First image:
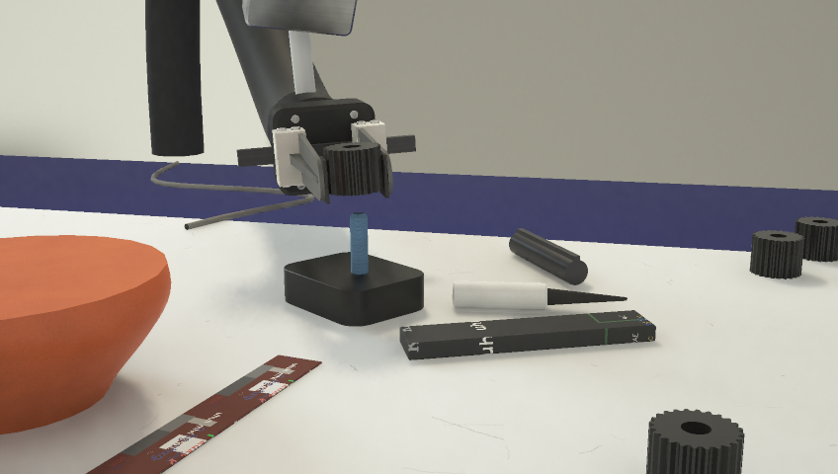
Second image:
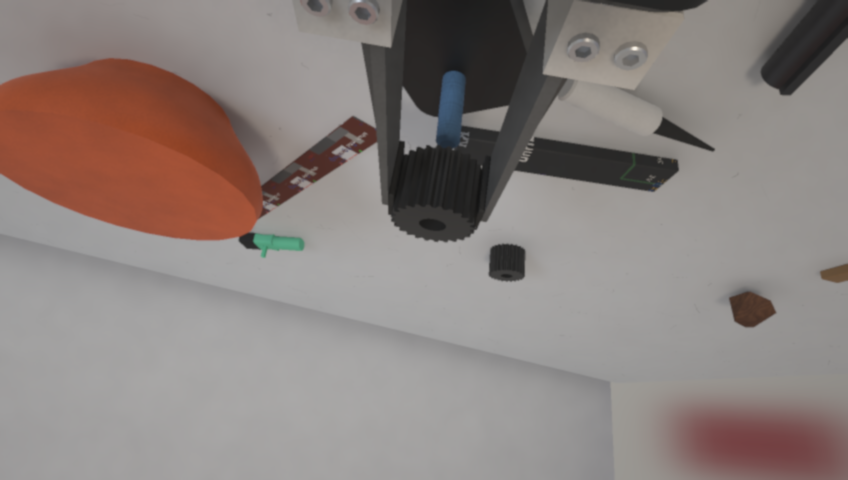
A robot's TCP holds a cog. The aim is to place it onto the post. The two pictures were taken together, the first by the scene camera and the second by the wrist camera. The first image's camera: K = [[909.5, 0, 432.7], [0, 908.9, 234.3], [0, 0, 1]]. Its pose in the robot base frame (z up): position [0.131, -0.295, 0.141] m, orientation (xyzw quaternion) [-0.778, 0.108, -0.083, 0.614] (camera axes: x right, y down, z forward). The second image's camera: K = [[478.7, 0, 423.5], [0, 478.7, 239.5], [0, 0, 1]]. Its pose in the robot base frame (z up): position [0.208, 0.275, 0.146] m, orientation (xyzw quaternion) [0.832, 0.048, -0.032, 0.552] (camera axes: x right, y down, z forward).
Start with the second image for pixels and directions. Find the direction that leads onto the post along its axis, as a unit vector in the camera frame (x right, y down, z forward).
[0.11, -0.92, 0.39]

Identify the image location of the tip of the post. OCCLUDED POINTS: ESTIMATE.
[447, 145]

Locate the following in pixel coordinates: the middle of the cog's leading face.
[441, 168]

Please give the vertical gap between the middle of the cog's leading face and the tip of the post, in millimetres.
11.1

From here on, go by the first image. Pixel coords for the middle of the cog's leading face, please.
[354, 190]

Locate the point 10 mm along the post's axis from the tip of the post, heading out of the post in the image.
[358, 193]

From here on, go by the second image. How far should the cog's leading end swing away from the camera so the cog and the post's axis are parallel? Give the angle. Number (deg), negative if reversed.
0

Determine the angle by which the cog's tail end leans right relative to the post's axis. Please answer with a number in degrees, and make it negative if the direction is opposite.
-3

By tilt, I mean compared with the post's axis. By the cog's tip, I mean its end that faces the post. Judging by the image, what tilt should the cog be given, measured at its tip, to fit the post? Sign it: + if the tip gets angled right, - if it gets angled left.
-3°

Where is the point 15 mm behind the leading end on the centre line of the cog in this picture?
[435, 207]

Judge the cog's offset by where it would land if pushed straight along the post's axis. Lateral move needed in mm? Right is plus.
1.0 mm

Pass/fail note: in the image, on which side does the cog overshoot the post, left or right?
Left

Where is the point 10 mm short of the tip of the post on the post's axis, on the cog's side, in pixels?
[444, 169]

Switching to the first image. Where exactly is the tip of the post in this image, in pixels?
[358, 213]

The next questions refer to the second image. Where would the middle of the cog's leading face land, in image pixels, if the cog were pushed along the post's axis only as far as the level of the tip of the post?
[444, 141]

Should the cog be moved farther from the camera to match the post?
Yes

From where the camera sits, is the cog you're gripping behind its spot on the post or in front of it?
In front

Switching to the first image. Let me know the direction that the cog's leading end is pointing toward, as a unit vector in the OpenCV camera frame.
[0.05, 0.97, 0.24]

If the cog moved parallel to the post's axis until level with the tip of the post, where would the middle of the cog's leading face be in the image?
[355, 212]

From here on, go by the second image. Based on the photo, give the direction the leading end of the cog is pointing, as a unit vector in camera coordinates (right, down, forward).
[0.15, -0.91, 0.39]
